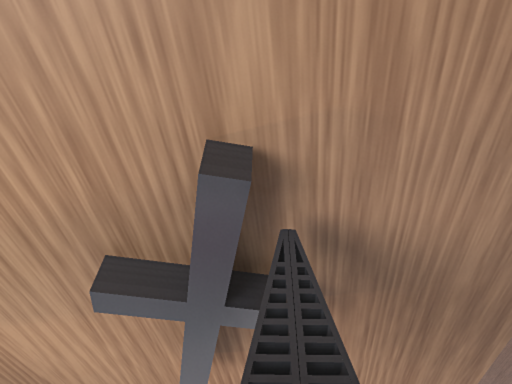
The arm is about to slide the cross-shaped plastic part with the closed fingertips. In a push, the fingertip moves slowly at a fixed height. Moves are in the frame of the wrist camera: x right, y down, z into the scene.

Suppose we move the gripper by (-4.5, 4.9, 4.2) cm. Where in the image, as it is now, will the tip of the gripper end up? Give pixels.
(192, 326)

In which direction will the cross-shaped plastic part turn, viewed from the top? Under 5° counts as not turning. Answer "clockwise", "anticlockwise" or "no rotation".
clockwise

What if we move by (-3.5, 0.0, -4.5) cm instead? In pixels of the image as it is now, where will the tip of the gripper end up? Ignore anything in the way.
(169, 269)

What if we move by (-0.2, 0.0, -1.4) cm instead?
(285, 250)

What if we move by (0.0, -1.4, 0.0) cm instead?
(286, 209)
